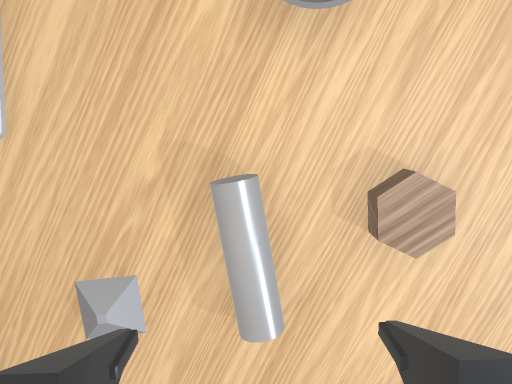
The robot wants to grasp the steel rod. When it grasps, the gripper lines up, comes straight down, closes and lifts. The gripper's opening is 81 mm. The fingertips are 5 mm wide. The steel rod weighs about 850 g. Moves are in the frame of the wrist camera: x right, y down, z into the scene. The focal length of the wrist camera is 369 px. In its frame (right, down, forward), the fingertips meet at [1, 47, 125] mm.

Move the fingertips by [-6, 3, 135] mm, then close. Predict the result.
It slips out of the fingers as they lift.
